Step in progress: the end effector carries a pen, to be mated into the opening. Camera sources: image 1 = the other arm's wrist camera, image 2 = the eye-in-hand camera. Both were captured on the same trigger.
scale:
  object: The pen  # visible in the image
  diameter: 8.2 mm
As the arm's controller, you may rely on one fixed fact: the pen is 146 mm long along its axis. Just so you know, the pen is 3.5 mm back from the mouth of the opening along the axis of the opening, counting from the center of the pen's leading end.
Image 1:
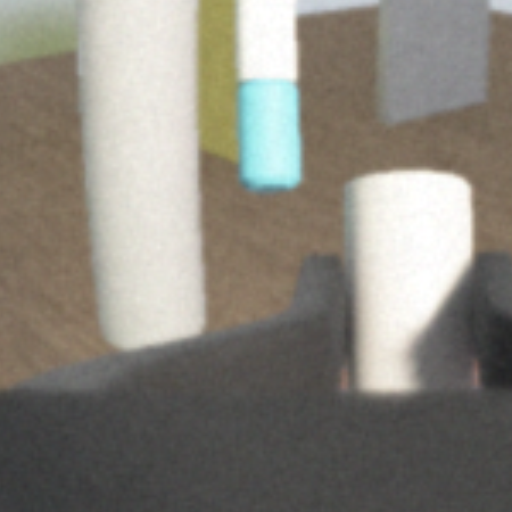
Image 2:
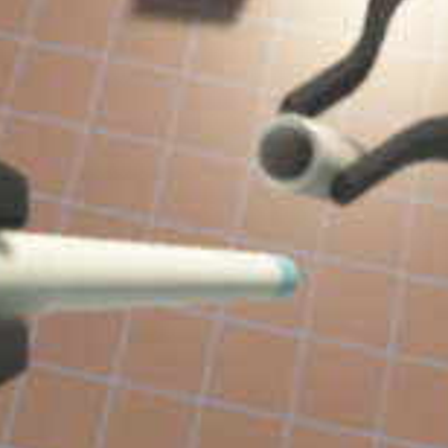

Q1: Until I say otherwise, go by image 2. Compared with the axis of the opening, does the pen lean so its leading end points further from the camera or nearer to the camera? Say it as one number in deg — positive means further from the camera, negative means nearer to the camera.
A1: +4
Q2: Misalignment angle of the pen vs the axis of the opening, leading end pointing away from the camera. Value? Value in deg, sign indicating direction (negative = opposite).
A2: +4
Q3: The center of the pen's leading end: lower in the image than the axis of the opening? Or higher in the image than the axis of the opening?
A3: lower
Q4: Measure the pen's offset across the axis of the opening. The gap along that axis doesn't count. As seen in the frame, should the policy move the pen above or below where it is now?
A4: Above
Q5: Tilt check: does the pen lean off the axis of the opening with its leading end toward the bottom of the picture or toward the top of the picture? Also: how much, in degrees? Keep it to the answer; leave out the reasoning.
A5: 1 degree down
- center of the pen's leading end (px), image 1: [269, 188]
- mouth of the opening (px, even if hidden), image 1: [406, 186]
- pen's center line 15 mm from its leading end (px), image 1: [266, 81]
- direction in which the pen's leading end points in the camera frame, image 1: [0.05, 0.99, -0.12]
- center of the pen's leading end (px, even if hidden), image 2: [277, 277]
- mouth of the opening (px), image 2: [285, 153]
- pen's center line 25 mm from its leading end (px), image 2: [244, 277]
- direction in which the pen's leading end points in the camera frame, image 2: [0.28, 0.01, 0.96]
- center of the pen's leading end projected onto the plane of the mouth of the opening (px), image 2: [282, 277]
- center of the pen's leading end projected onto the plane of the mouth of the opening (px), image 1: [269, 213]
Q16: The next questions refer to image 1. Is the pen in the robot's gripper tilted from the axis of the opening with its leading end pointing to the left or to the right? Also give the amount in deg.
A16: 2 degrees right
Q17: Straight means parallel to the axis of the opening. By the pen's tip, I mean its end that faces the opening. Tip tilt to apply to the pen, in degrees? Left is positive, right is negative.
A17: +2°
